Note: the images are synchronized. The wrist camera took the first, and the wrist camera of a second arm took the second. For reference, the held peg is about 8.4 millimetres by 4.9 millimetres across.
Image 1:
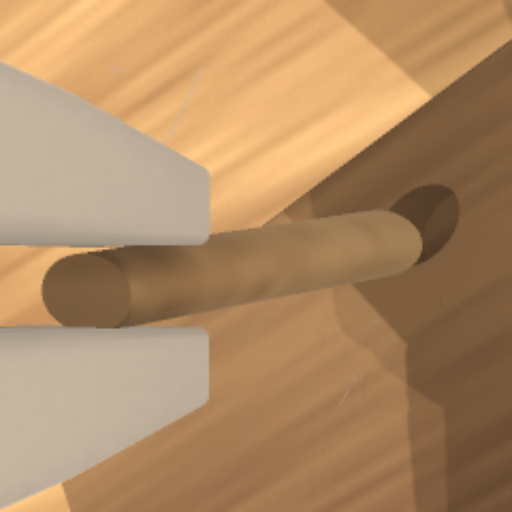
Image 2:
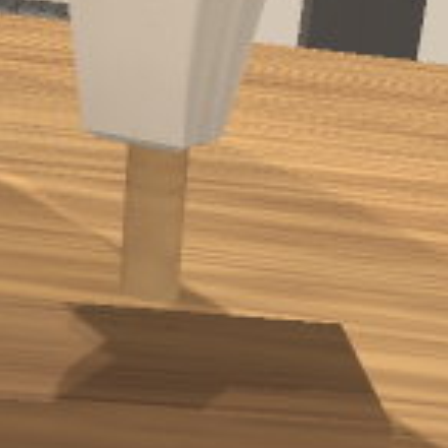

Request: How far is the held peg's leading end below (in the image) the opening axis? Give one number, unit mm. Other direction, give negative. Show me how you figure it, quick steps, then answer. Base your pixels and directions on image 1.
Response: Tip at (377, 243), opening at (416, 226)
Gap along the axis ≈ 5.1 mm
Pushed straight in, it lands at (423, 242)
Its miss has a component of 15.7 px down in the image
Scale that way ≈ 13.3 px/mm
Offset = 15.7 / 13.3 = 1.2 mm
Answer: 1.2
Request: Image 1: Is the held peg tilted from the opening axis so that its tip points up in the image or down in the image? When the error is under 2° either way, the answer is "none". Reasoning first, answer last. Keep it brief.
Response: Tip at (377, 243)
20 mm back along its center line: (170, 279)
If it were straight, that would be at (167, 250)
The difference has a component of 28.8 px down in the image
At about 15.79 px/mm, that's 28.8 / 15.79 = 1.8 mm
Its tail end leans asin(1.8 / 20) = 5° that way, so its tip points up in the image
Answer: Up
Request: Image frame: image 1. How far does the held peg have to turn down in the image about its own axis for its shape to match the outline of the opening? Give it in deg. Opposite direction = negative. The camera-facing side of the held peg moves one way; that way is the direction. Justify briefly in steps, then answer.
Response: Across its tip, its midline runs from (374, 210) to (380, 276)
Matched to the opening, that would run from (364, 214) to (391, 272)
So it's rolled about 27° down in the image
Answer: -27
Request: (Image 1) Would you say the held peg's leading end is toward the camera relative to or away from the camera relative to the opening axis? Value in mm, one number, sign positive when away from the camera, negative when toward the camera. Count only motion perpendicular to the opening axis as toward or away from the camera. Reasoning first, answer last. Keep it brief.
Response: Image 1: tip at (377, 243), opening at (416, 226)
Image 2: tip at (148, 293), opening at (144, 325)
Let g be the gap along the axis, d the offset away from image 1's camera, and s the offset downward in image 1
s ≈ 1.2 mm
In image 1 it looks 2.9 mm out along the axis: 0.65 g + 0.76 d - 0.01 s = 2.9
In image 2 it looks 4.4 mm out along the axis: 0.94 g + 0.13 d - 0.31 s = 4.4
Solving: g = 5.2 mm, d = -0.6 mm
Answer: -0.6
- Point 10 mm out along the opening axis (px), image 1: (325, 228)
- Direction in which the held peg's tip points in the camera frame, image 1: [0.61, -0.12, 0.78]
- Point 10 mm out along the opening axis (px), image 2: (151, 256)
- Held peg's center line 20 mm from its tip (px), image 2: (158, 151)
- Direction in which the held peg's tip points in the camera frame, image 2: [-0.08, 0.91, 0.41]
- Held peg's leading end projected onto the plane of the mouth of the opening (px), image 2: (144, 328)
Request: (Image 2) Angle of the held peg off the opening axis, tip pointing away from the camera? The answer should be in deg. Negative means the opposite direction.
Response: 5
